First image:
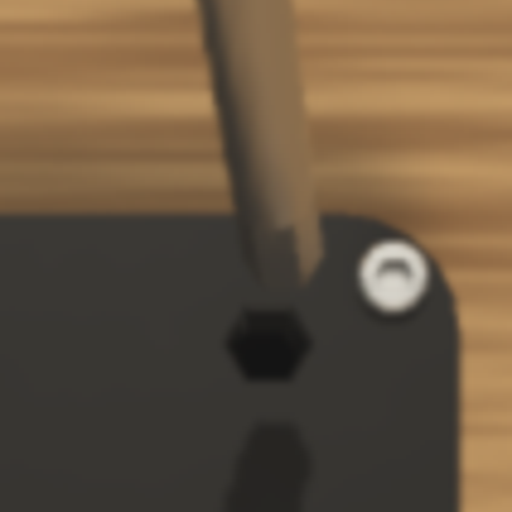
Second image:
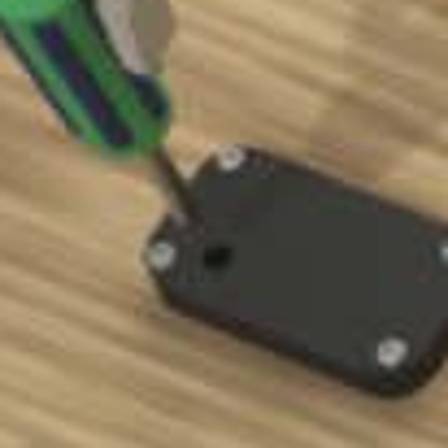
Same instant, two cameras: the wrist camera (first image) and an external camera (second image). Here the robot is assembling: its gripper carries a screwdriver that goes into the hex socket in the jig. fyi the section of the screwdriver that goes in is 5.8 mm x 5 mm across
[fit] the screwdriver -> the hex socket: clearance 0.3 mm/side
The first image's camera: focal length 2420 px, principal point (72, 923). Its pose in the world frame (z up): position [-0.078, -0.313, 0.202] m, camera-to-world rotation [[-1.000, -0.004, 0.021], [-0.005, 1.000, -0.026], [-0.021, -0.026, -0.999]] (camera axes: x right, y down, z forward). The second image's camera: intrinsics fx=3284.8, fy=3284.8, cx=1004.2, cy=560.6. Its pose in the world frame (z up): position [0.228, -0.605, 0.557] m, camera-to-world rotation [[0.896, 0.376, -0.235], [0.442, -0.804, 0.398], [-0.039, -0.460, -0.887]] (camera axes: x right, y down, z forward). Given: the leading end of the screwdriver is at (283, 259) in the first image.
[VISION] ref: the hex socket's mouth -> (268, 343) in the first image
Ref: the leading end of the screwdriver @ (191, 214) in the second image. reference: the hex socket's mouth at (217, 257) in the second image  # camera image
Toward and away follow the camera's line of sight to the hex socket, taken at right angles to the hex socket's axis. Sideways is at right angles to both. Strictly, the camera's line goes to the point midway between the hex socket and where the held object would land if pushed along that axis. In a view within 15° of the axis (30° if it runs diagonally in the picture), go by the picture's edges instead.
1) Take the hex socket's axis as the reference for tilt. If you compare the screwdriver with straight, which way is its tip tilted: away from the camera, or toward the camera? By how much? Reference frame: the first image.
Toward the camera, 8 degrees
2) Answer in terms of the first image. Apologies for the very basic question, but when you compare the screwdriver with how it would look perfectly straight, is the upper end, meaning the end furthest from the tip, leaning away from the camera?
Yes
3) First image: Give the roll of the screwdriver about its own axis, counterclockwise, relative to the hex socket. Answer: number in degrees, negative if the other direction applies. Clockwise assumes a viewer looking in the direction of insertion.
1
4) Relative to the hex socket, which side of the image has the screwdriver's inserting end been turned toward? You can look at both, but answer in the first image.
Right
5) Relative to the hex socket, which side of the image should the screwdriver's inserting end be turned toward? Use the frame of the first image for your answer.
Left
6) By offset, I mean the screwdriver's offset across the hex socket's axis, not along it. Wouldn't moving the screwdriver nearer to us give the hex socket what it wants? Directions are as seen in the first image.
Yes
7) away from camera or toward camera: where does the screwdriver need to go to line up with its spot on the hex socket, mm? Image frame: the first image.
toward camera, 1 mm
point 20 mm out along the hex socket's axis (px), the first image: (285, 268)
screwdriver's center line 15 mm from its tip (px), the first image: (267, 155)
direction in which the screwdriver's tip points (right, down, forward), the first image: [0.15, 0.20, 0.97]
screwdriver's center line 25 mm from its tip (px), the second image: (159, 167)
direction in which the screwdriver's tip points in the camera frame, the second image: [0.00, 0.26, 0.97]
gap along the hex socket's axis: 17 mm
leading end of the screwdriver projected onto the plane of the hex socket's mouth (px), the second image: (213, 262)
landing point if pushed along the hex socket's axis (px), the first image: (268, 324)
